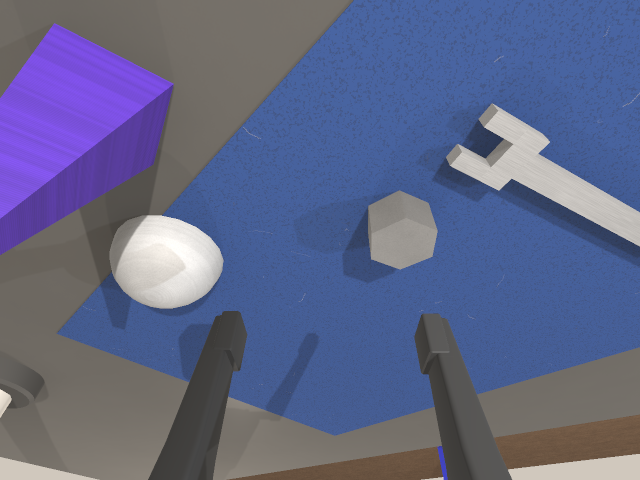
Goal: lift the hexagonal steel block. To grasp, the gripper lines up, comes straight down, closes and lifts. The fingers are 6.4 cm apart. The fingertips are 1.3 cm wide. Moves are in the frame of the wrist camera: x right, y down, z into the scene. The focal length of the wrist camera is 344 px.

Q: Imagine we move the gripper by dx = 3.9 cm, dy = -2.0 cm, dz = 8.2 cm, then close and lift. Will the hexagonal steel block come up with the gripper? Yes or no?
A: No

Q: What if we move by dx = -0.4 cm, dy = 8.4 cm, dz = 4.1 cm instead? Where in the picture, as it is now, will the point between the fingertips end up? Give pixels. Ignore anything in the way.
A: (318, 475)

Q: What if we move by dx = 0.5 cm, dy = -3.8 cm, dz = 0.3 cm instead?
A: (342, 222)

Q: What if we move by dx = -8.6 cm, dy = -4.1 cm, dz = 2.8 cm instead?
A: (138, 218)

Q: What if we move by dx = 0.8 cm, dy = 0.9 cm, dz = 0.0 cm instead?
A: (352, 347)
